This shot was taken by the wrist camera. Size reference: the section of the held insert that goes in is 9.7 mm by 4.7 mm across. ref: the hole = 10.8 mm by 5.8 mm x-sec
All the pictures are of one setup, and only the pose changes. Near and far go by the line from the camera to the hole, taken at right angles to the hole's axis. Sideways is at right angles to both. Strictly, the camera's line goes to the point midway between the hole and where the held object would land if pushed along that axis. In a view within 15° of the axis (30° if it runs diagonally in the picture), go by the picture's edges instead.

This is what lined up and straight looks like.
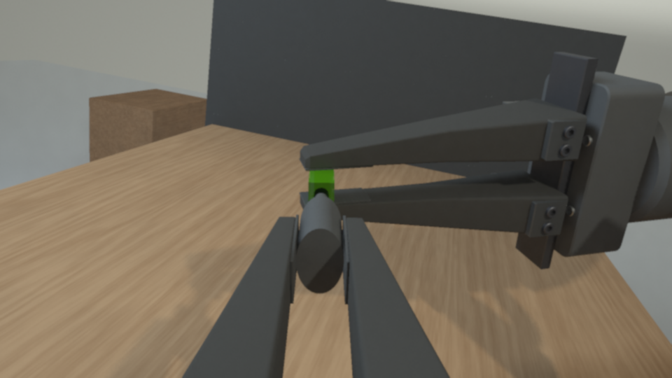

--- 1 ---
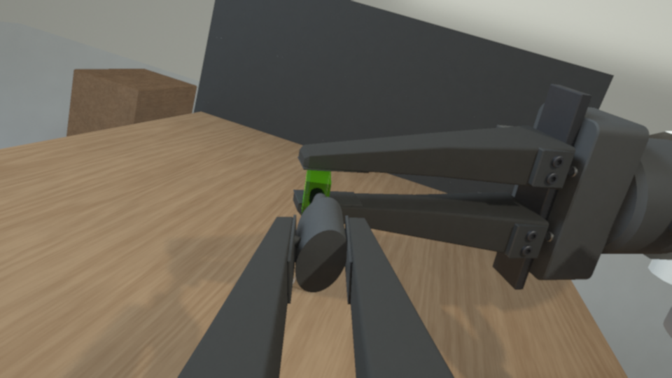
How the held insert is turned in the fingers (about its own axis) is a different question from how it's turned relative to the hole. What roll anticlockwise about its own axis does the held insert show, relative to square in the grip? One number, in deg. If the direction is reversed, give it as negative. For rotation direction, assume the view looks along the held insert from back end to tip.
-21
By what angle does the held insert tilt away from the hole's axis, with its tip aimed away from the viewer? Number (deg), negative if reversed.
0
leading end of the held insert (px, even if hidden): (317, 204)
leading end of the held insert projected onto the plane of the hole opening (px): (318, 196)
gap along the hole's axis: 7.7 mm

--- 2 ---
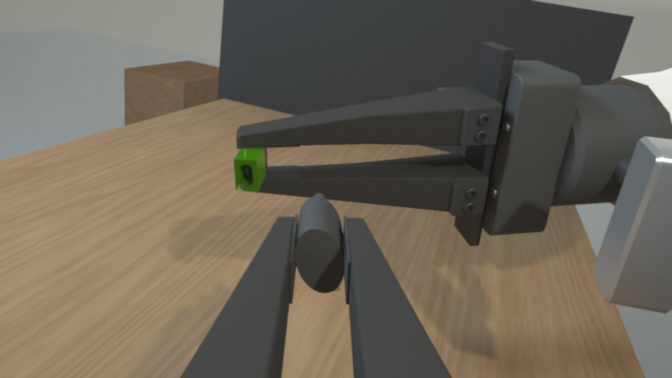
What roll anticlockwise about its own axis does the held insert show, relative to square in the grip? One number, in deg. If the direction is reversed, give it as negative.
14
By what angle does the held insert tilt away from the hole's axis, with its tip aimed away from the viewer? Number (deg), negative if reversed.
4
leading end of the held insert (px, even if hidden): (321, 204)
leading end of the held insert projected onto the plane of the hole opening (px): (326, 175)
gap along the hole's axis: 27.0 mm

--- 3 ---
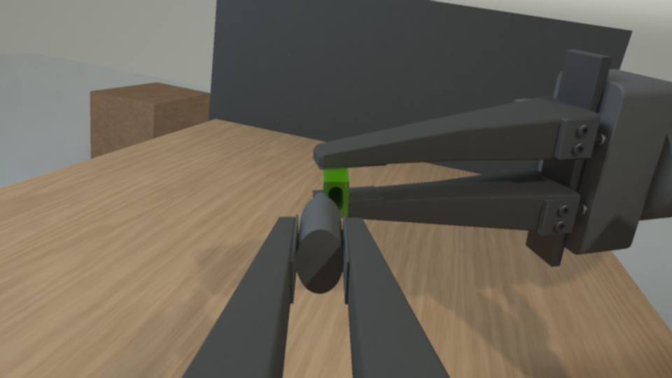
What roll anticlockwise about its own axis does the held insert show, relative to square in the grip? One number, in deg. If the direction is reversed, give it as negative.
0
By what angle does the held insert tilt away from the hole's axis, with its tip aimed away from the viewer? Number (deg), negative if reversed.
0
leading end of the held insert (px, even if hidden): (321, 203)
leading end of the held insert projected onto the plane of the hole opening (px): (321, 199)
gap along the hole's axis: 3.7 mm

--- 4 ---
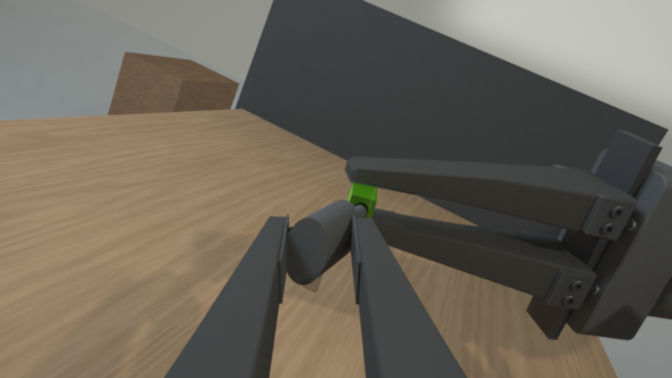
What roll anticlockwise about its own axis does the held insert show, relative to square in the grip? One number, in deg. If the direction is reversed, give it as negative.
-15
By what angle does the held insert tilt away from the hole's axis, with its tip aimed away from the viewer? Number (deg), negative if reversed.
6
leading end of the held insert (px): (358, 216)
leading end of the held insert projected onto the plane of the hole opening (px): (358, 215)
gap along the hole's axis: 1.3 mm

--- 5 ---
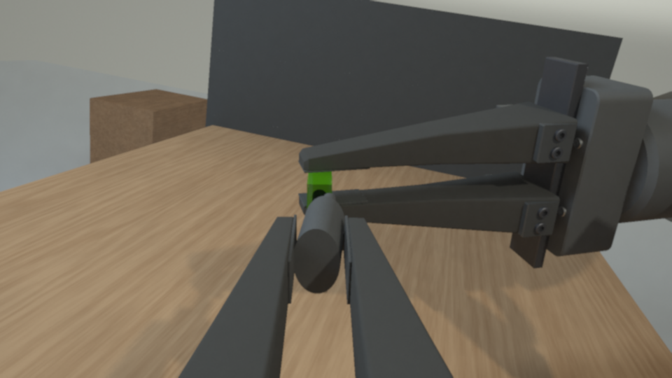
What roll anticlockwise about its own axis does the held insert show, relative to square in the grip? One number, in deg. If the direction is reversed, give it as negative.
0
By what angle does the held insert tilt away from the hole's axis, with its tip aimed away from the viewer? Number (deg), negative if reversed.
0
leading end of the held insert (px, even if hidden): (329, 204)
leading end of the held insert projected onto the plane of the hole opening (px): (329, 194)
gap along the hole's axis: 9.2 mm
